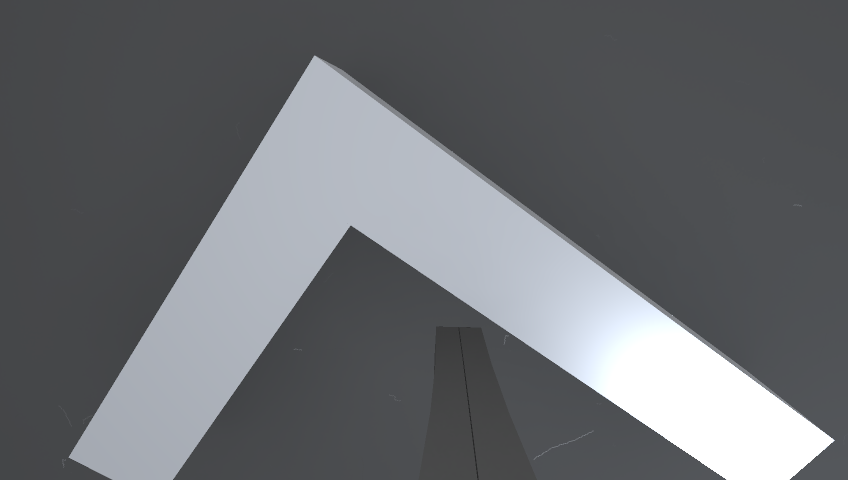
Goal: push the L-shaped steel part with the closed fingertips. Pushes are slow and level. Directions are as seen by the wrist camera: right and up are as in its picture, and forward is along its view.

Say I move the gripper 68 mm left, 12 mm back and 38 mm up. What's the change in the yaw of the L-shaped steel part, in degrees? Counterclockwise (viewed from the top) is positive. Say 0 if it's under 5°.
0
